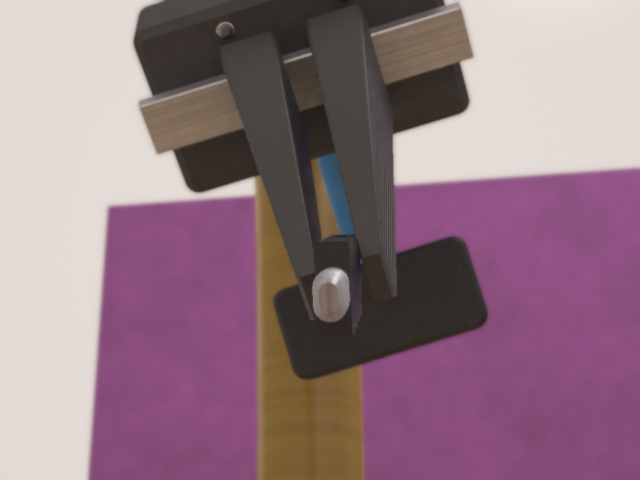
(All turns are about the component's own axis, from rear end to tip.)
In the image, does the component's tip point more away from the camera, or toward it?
toward
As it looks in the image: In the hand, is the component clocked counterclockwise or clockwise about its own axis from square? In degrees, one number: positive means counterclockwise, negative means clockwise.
-15
